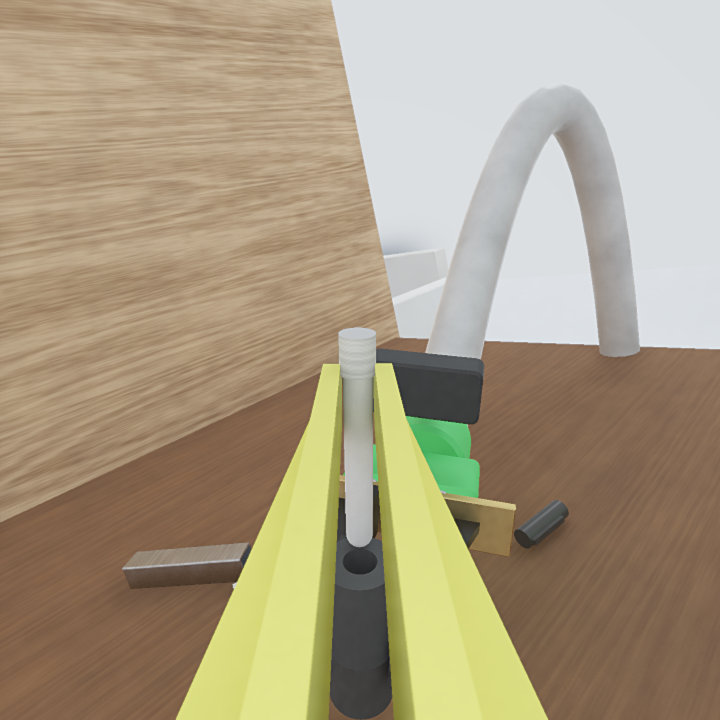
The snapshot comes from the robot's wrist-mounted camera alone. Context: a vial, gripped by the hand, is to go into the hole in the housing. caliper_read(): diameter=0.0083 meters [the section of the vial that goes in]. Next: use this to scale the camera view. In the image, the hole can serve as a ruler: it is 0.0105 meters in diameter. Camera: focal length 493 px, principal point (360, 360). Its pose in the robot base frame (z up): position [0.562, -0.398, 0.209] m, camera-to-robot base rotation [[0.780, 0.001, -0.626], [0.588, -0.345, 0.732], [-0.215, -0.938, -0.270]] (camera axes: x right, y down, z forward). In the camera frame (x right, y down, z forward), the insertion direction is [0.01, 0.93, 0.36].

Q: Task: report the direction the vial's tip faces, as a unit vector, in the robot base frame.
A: [-0.22, -0.05, -0.97]

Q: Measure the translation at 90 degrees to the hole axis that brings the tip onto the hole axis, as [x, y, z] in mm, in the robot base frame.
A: [4.4, -5.9, -0.7]

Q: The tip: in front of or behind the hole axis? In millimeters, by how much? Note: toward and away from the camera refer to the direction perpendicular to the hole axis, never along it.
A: behind, 7.4 mm

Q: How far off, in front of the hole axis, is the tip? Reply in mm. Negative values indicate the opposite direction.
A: -7.4

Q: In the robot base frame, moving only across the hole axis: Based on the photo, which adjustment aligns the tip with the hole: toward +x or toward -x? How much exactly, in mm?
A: +x, 4.4 mm

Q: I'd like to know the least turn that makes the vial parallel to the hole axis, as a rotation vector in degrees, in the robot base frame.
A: [0, 0, 0]

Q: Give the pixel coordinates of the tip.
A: (359, 543)

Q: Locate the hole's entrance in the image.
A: (360, 561)

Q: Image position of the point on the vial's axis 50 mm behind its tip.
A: (357, 399)

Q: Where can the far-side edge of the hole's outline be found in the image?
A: (359, 548)

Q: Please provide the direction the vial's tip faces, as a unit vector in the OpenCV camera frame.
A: [0.01, 0.93, 0.36]

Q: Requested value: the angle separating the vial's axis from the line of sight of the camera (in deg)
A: 49 degrees

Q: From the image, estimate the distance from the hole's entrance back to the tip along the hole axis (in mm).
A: 0.2 mm

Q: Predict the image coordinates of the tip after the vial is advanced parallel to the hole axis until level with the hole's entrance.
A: (359, 543)

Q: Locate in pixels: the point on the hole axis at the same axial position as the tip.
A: (360, 560)

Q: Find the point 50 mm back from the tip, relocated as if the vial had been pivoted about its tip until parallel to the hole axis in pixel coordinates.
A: (357, 399)

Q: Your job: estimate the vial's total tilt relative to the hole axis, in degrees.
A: 0 degrees
